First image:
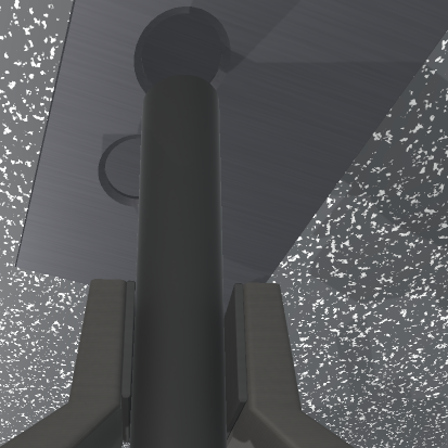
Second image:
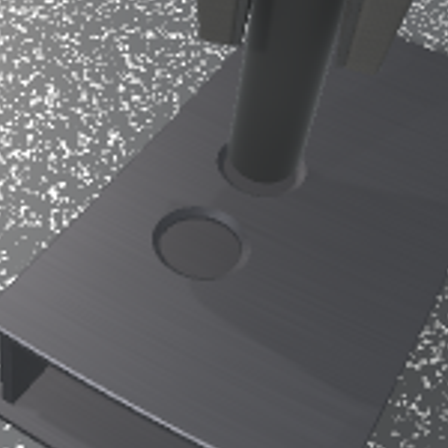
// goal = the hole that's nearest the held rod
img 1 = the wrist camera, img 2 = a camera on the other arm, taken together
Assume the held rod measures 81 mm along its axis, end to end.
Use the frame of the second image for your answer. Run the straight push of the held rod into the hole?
No. Tilt the held rod's tail end 16.0 degrees away from the camera, pivoting on its tip. Move the held rod 4.7 mm away from the camera. Then slide it straight in.
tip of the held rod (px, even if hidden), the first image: [180, 100]
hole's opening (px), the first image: [181, 60]
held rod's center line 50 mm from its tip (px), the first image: [178, 310]
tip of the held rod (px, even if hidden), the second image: [264, 155]
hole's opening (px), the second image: [261, 165]
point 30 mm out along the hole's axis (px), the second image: [285, 61]
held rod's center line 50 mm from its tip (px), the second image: [296, 10]
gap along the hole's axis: 7.3 mm
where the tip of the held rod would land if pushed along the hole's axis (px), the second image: [258, 179]
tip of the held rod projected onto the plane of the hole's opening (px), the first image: [179, 82]
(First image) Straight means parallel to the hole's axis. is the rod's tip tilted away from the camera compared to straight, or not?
no
